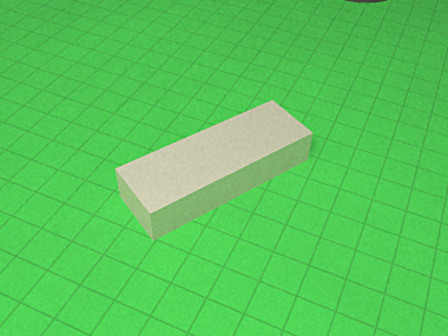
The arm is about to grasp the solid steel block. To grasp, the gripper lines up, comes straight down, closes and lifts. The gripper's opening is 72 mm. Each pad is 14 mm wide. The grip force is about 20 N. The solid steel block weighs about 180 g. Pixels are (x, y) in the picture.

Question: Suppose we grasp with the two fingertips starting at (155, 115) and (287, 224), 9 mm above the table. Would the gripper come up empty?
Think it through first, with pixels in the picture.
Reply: Way in: clear.
The fingers overlap it by 5 mm from their tips.
Width at the pads: 24 mm
Once gripped, the pads press on it about 5° from head-on.
Weight: about 180 g
Center of mass: (218, 163), 2 mm horizontally from the middle of where it's gripped
The pads can hold that.
Answer: No.
